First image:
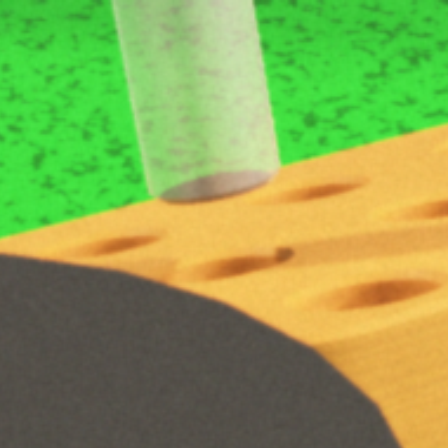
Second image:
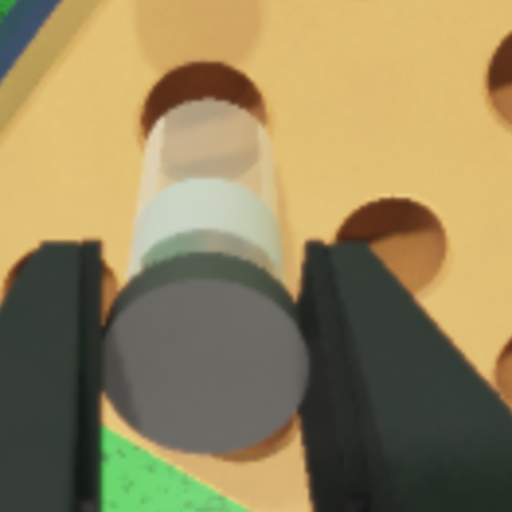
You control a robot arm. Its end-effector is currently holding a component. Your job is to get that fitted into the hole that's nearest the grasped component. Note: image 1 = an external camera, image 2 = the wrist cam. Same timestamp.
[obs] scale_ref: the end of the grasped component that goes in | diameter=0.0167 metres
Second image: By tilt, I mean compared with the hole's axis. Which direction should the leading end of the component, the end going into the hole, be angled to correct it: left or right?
left
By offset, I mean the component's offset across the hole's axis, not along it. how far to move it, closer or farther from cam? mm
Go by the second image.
closer, 0.9 mm
